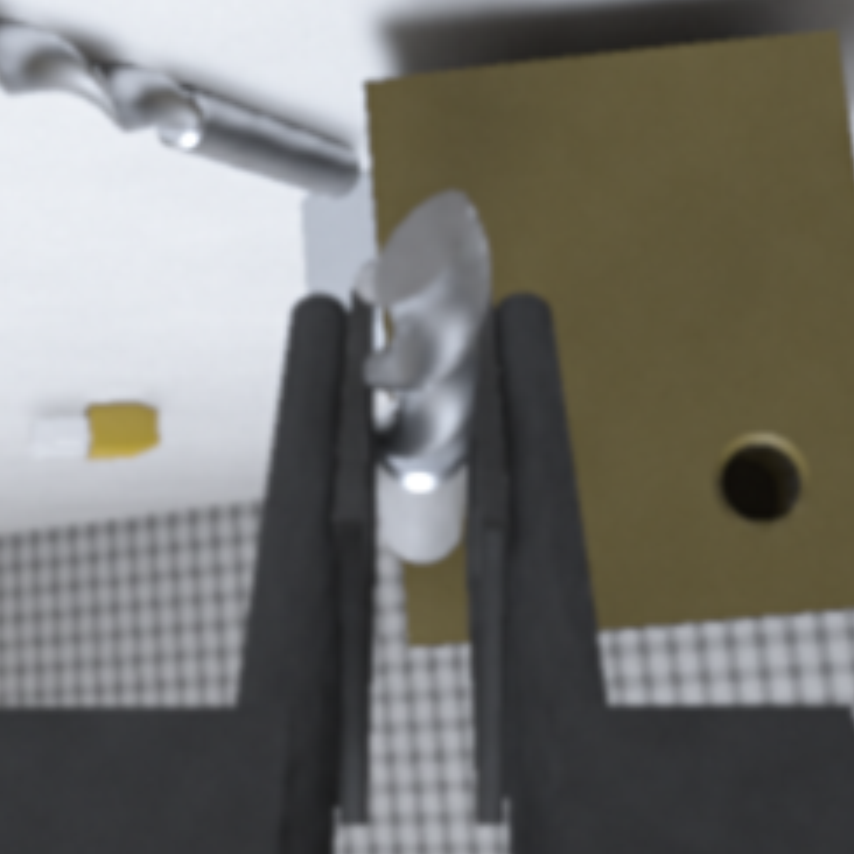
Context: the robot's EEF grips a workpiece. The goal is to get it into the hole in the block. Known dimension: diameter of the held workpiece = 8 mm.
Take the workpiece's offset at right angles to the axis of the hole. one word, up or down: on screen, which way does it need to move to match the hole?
up
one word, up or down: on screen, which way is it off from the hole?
down
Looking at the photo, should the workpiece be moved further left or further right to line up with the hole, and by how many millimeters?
Further right, 34.3 mm
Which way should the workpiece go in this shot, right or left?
It should go right.
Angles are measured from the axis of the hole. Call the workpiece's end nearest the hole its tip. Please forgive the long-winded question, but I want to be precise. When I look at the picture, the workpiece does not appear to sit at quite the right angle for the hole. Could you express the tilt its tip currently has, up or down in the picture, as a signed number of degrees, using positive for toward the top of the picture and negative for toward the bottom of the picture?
-7°
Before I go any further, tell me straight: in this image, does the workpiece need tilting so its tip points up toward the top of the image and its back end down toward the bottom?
Yes
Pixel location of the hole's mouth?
(761, 482)
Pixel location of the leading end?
(422, 522)
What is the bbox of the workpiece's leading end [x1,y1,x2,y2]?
[390, 491, 453, 554]
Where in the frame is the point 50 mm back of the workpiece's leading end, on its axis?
(421, 403)
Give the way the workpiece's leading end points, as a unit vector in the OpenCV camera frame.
[0.00, 0.36, 0.93]
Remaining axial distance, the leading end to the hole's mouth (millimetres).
Can't tell exactly from nearly end-on: about 0 to 13 mm. A look from the side would help.
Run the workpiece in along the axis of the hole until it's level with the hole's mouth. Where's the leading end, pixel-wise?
(425, 524)
